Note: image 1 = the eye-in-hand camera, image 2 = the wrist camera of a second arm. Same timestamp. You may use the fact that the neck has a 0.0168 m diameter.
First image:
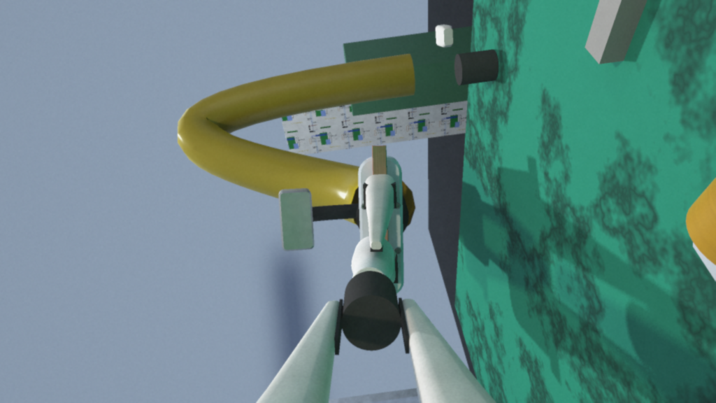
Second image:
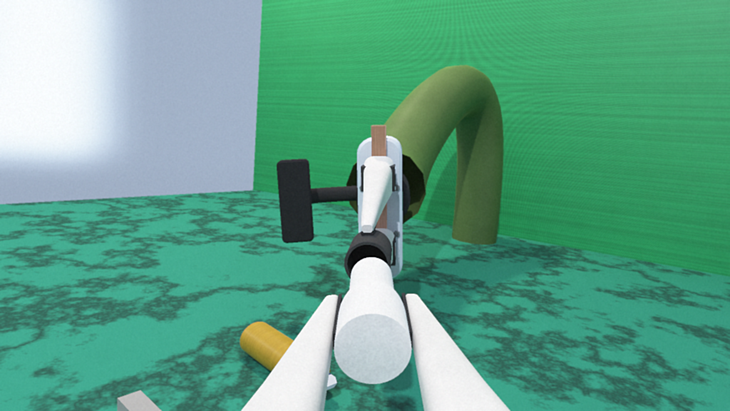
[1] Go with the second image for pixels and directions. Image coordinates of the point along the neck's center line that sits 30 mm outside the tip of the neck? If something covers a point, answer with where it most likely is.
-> (371, 253)
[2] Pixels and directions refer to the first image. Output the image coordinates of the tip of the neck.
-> (369, 285)
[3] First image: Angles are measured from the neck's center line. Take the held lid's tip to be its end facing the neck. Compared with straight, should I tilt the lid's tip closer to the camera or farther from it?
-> Farther from the camera.
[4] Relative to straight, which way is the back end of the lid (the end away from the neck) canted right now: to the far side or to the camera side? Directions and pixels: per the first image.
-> Far side
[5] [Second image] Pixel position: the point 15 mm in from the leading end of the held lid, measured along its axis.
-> (369, 254)
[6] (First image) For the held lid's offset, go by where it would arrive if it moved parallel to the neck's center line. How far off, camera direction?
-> 1.9 mm too close to the camera.
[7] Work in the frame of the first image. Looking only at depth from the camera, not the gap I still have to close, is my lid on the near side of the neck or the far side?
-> It's on the near side.
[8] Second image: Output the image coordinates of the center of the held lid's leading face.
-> (367, 264)
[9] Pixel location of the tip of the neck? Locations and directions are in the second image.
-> (371, 276)
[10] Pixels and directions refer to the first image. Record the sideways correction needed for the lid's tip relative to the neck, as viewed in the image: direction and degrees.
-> Right, 3°
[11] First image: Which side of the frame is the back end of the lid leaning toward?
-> Right
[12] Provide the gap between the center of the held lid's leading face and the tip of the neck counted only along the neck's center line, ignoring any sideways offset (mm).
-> 17.8 mm
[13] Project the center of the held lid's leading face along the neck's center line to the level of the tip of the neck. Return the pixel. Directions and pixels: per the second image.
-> (367, 279)
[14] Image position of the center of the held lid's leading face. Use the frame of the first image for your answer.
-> (370, 295)
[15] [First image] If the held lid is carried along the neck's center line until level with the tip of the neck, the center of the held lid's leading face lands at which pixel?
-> (372, 281)
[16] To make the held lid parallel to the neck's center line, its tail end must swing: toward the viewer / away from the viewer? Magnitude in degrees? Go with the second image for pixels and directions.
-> Toward, 3 degrees
